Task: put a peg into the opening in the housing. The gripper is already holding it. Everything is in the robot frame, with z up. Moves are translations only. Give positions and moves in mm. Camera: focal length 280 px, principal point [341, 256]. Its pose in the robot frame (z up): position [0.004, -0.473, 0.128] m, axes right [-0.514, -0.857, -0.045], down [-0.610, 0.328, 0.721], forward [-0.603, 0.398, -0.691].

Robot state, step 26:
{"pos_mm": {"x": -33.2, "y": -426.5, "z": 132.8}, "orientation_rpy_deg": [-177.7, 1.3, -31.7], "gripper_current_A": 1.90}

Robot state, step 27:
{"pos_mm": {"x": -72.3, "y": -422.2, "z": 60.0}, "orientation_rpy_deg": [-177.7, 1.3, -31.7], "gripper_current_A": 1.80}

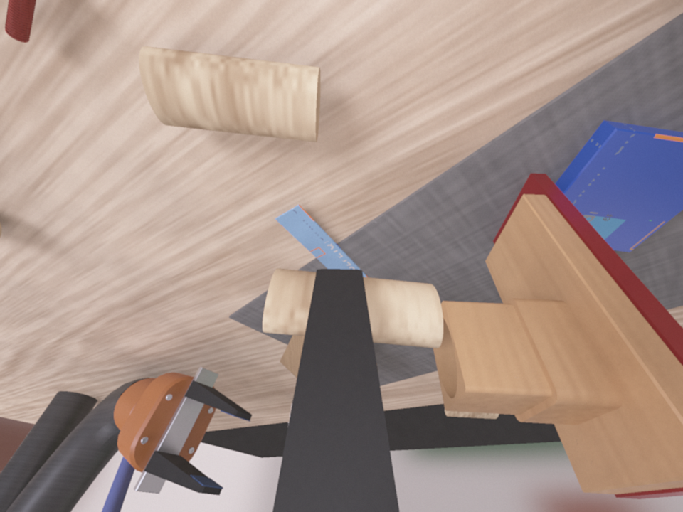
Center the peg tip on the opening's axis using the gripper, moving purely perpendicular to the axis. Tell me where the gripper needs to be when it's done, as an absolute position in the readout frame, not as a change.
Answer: {"x": -71.4, "y": -422.8, "z": 76.5}
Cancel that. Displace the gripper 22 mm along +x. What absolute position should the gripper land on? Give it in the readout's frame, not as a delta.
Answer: {"x": -50.3, "y": -422.2, "z": 60.0}
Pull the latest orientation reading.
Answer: [-177.7, 1.3, -31.7]
